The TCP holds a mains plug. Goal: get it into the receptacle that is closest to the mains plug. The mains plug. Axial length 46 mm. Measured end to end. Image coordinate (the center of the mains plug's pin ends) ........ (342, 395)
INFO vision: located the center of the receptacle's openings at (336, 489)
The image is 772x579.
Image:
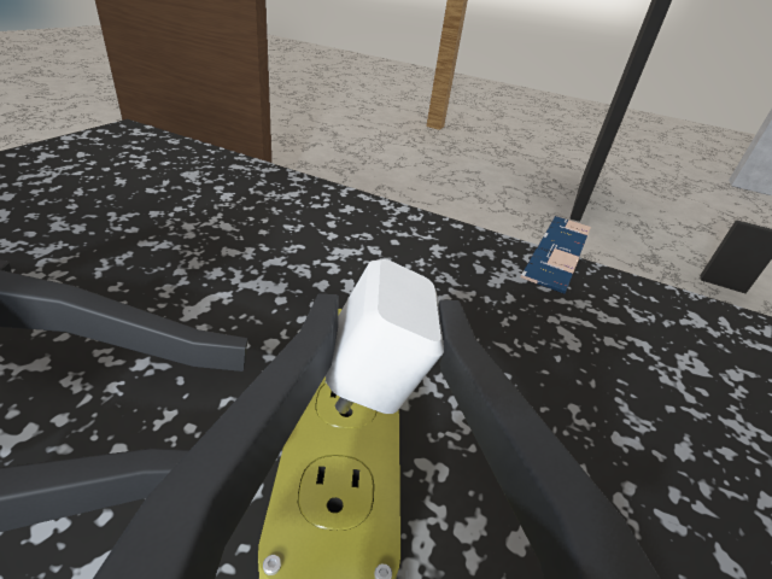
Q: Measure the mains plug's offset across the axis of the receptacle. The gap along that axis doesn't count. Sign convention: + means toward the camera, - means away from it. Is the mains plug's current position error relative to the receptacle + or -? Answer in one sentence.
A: The error is -.

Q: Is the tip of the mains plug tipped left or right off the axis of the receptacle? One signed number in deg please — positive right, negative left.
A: -21.1

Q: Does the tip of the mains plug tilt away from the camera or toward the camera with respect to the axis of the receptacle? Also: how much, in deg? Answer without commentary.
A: away, 1.4°

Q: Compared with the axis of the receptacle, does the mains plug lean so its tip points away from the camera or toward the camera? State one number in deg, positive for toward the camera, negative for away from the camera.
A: -1.4

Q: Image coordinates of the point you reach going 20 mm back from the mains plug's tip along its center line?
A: (369, 356)

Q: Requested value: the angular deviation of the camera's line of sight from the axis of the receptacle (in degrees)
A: 33.3°

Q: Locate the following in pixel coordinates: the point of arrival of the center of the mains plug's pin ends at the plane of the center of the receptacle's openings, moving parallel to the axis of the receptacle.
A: (337, 457)

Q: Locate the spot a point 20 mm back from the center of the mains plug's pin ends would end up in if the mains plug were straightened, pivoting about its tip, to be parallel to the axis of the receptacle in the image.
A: (346, 349)
